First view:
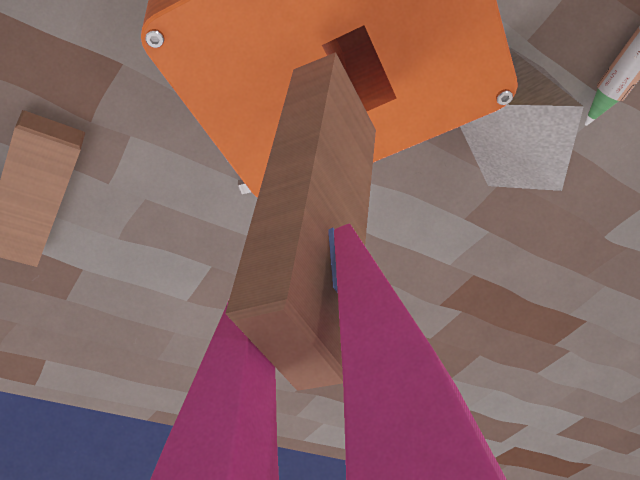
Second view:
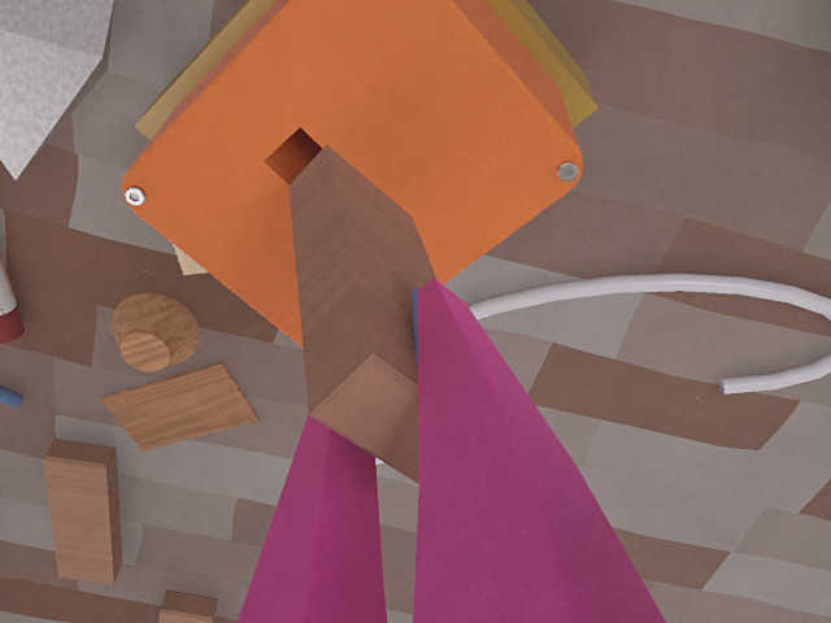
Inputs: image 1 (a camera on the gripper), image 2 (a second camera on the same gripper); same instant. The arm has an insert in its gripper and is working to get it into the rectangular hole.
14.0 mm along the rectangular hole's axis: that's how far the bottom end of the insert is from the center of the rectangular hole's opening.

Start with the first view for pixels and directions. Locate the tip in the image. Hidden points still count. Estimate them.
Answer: (336, 98)
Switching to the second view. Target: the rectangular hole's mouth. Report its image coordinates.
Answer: (322, 182)
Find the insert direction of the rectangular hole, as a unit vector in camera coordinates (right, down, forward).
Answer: [0.03, -0.58, 0.82]
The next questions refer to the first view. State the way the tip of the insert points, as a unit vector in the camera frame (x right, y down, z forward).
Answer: [0.12, -0.72, 0.69]
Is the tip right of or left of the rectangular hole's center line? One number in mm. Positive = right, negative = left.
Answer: -8.9
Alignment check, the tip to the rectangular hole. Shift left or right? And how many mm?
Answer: Right, 8.9 mm
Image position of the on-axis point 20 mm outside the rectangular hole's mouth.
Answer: (370, 109)
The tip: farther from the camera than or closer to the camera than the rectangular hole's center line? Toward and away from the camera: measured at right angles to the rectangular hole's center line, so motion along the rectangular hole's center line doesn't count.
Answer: Closer
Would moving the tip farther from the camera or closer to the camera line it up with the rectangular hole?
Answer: Farther
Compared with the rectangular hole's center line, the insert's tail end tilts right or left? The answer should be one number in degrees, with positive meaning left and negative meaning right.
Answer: +12
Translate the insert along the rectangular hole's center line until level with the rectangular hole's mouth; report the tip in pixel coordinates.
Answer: (331, 73)
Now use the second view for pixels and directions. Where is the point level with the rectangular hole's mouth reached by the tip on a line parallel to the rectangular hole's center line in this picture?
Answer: (356, 174)
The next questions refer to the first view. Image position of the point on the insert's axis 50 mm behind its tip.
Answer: (315, 214)
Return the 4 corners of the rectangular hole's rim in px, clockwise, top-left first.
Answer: (321, 45), (364, 24), (396, 98), (357, 115)
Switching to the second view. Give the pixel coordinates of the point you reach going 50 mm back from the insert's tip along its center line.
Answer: (377, 303)
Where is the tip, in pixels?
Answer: (351, 199)
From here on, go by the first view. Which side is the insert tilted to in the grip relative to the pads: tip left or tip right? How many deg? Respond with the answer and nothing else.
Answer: Right, 11°
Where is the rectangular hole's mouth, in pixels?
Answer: (360, 72)
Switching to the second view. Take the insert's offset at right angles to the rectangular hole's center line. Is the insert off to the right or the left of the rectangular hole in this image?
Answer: The right
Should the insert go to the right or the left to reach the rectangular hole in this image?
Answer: The left
